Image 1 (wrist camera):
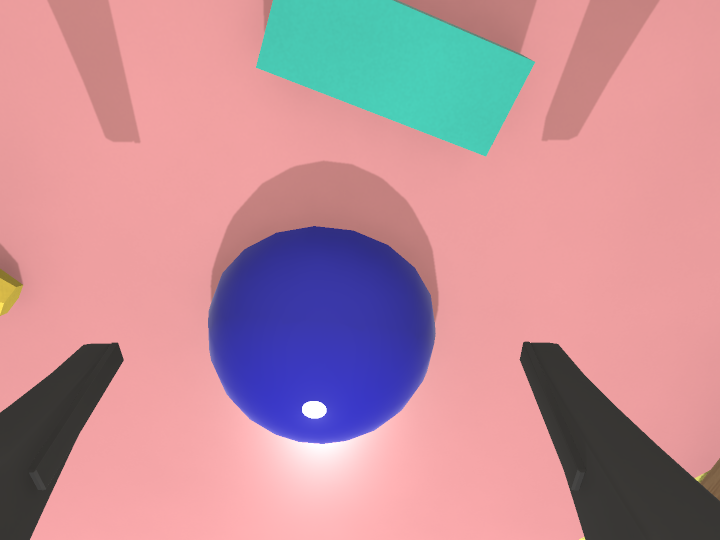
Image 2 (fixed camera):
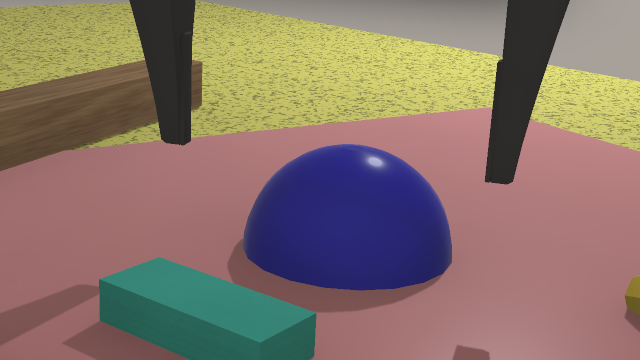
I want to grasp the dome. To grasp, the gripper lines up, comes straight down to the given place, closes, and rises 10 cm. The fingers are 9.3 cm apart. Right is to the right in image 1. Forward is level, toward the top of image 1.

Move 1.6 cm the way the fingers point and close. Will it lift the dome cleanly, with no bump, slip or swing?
No.
